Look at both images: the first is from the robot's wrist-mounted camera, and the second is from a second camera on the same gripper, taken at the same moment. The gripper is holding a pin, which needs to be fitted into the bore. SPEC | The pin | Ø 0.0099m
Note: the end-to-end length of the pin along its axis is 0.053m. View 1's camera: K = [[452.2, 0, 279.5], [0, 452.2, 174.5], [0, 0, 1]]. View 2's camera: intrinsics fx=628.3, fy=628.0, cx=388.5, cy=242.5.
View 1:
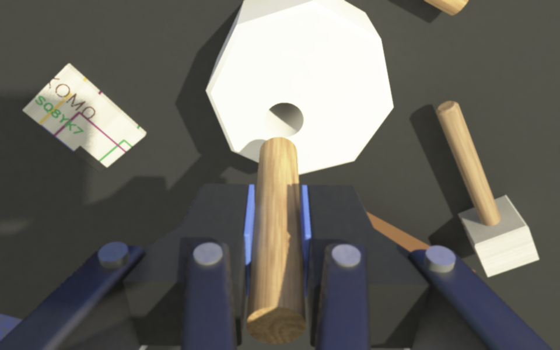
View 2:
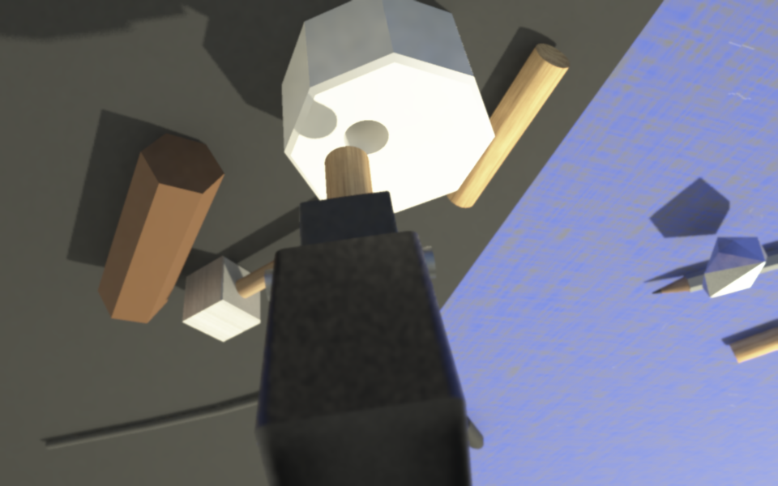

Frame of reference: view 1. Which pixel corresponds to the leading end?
(278, 153)

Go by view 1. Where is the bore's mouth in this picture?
(284, 120)

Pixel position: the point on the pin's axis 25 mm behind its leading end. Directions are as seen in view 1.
(277, 215)

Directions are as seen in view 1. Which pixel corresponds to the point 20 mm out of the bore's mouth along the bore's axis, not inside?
(284, 159)

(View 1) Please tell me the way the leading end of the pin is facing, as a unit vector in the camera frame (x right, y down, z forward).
[0.00, -0.58, 0.82]

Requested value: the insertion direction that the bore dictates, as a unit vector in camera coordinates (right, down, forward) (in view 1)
[0.00, -0.56, 0.83]

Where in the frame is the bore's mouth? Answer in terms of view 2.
(366, 137)

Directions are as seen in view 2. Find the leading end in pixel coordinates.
(346, 162)

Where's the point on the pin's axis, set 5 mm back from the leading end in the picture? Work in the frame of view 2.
(348, 178)

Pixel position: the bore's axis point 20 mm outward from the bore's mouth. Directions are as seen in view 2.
(376, 201)

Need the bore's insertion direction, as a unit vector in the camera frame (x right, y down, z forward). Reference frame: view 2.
[-0.13, -0.77, 0.62]

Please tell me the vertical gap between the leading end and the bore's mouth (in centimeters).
0.9

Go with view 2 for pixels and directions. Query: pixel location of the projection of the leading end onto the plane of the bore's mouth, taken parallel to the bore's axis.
(343, 135)

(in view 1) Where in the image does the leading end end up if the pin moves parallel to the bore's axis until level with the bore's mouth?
(278, 136)

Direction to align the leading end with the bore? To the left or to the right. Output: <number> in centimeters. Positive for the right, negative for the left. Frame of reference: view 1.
0.2

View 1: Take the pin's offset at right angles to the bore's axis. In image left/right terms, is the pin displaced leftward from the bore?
Yes

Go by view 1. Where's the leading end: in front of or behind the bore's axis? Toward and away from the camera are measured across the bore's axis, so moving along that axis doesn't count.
Behind

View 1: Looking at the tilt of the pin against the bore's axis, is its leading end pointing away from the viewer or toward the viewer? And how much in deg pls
1° toward

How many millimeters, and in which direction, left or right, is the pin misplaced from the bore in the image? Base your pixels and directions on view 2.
5 mm, left

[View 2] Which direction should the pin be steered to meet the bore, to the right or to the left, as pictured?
It should be steered to the right.
